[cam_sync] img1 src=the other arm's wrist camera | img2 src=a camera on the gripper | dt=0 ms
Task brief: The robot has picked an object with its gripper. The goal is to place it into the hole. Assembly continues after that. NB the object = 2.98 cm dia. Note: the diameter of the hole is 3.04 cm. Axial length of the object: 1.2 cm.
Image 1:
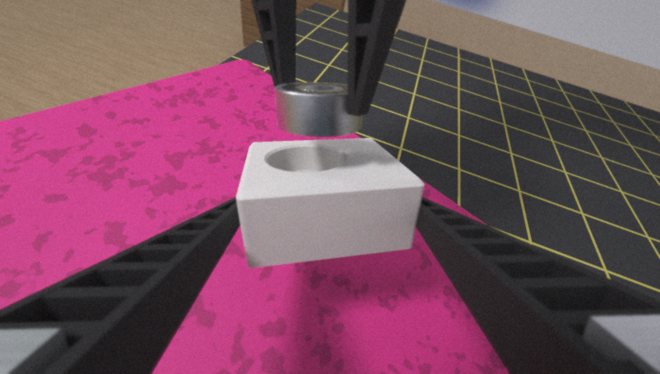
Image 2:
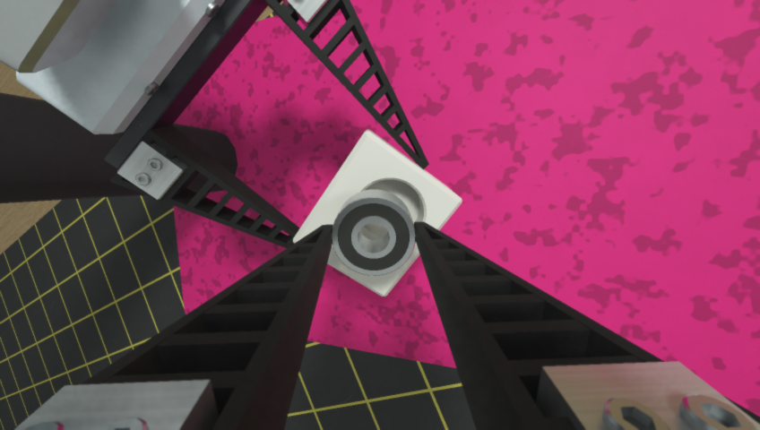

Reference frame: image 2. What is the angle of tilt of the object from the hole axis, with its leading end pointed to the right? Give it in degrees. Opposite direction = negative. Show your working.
Leading end at (374, 226)
10 mm back along its center line: (373, 235)
If it were straight, that would be at (374, 236)
The difference has a component of 0.9 px to the left
At about 2.79 px/mm, that's 0.9 / 2.79 = 0.3 mm
Its rear end leans asin(0.3 / 10) = 2° that way, so its leading end points to the right
Final answer: 2
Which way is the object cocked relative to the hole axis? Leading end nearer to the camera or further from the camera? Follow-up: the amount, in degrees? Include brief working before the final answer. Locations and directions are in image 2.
Leading end at (374, 226)
10 mm back along its center line: (373, 235)
If it were straight, that would be at (374, 236)
The difference has a component of 0.4 px nearer to the camera
At about 2.6 px/mm, that's 0.4 / 2.6 = 0.2 mm
Its rear end leans asin(0.2 / 10) = 1° that way, so its leading end points further from the camera
Final answer: Further, 1 degree
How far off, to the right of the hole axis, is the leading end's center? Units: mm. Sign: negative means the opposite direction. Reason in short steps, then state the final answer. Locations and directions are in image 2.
Leading end at (374, 226), hole at (389, 214)
Gap along the axis ≈ 13.5 mm
Pushed straight in, it lands at (374, 216)
Its miss has a component of 15.6 px to the left
Scale that way ≈ 2.31 px/mm
Offset = 15.6 / 2.31 = 6.8 mm
Final answer: -6.8
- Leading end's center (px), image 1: (319, 124)
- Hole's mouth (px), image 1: (306, 156)
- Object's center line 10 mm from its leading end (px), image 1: (319, 94)
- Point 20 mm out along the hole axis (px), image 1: (304, 103)
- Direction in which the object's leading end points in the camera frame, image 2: [0.01, -0.29, 0.96]
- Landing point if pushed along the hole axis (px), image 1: (319, 160)
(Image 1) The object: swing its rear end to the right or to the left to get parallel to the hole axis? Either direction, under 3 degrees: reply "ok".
ok
